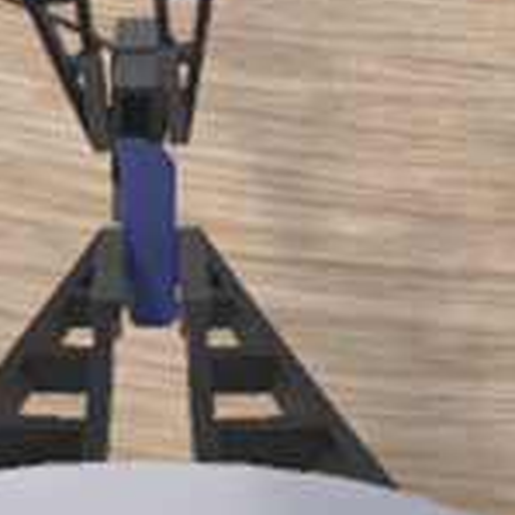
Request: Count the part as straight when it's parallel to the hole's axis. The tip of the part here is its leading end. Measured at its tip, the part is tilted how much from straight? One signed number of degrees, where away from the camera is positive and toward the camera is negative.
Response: +12.1°
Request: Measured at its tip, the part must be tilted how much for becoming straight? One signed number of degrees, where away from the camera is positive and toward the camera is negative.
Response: -12.1°
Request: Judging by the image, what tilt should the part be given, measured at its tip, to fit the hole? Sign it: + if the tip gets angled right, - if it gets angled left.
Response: 7.2°
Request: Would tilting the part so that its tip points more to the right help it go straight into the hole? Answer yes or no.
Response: yes
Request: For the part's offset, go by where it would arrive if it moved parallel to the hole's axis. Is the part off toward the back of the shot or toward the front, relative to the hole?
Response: Toward the back
